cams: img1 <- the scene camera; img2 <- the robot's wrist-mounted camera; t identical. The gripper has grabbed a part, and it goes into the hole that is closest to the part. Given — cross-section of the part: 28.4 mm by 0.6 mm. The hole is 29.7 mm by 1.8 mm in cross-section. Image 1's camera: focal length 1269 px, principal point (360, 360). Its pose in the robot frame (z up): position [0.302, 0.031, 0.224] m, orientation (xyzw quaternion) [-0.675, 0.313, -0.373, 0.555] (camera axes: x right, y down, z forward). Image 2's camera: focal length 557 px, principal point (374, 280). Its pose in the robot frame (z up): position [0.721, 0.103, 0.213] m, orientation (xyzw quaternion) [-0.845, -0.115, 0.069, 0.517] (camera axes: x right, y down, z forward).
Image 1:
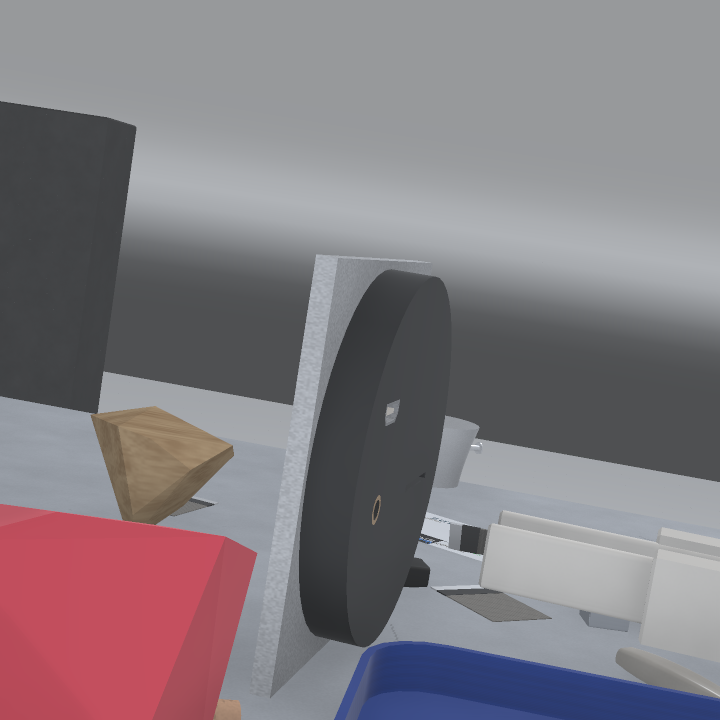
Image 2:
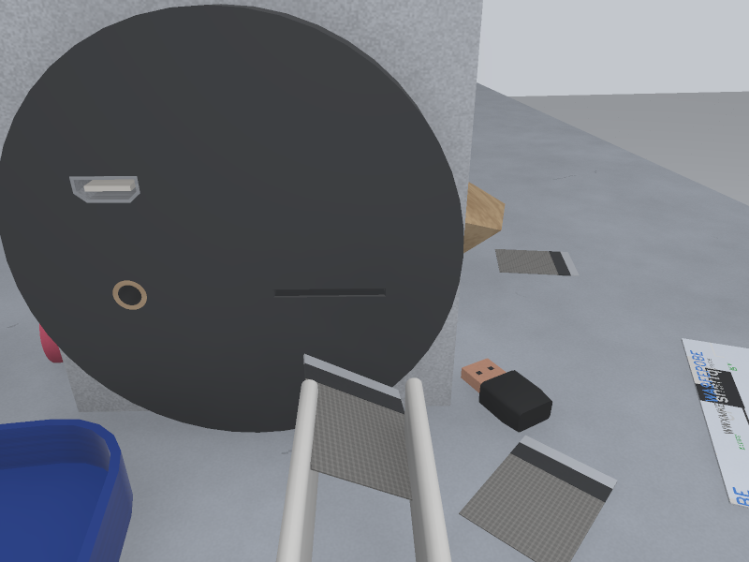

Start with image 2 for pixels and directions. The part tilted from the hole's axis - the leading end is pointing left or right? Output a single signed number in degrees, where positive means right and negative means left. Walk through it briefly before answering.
Leading end at (352, 373)
30 mm back along its center line: (367, 457)
If it were straight, that would be at (351, 457)
The difference has a component of 16.6 px right
At about 4.63 px/mm, that's 16.6 / 4.63 = 3.6 mm
Its back end leans asin(3.6 / 30) = 7° that way, so its leading end points left
Final answer: -7
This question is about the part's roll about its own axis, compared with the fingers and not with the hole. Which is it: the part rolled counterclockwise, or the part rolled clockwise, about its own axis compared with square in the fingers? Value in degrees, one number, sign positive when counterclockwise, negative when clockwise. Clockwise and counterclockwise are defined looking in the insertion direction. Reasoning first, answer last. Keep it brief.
Across its leading end, its midline runs from (306, 355) to (395, 389)
Square in the fingers, that would run from (300, 377) to (403, 368)
So it's rolled about 30° clockwise
Final answer: -30
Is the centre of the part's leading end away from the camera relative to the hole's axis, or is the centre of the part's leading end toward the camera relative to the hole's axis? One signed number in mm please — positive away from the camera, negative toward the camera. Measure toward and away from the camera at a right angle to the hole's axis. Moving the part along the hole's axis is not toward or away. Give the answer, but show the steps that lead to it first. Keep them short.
Image 2: leading end at (352, 373), hole at (329, 292)
Image 1: leading end at (449, 535), hole at (415, 481)
Let g be the gap along the axis, d the offset away from image 2's camera, and s the offset to the right in image 2
s ≈ 7.1 mm
In image 2 it looks 20.5 mm out along the axis: 0.48 g + 0.88 d - 0.04 s = 20.5
In image 1 it looks 14.8 mm out along the axis: 0.98 g + 0.02 d + 0.18 s = 14.8
Solving: g = 13.5 mm, d = 16.3 mm
Final answer: +16.3
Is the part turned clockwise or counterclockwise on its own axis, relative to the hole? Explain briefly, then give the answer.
Across its leading end, its midline runs from (306, 355) to (395, 389)
Matched to the hole, that would run from (300, 377) to (403, 368)
So it's rolled about 30° clockwise
Final answer: Clockwise
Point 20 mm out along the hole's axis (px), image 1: (473, 494)
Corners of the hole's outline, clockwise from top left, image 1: (406, 486), (425, 472), (424, 477), (405, 491)
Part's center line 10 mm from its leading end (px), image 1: (478, 541)
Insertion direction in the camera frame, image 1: [-0.95, -0.18, 0.25]
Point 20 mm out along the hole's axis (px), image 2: (325, 332)
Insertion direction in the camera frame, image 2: [-0.03, -0.45, 0.89]
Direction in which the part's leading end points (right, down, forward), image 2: [-0.15, -0.46, 0.88]
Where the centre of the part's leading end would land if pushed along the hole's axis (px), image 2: (352, 344)
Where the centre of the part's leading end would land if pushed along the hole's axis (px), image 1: (411, 527)
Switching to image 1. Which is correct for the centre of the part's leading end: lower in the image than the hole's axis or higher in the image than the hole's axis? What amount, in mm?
15.2 mm lower
